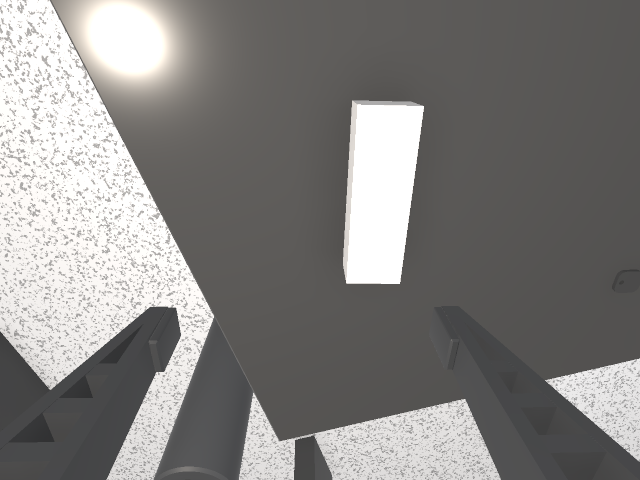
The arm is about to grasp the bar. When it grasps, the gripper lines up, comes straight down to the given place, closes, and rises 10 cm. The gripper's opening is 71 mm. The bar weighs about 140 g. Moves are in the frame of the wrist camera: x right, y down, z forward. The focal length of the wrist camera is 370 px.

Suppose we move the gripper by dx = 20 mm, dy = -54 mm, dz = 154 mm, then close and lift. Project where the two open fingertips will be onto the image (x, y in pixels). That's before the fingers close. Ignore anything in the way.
(291, 194) and (392, 195)

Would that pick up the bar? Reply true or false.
false
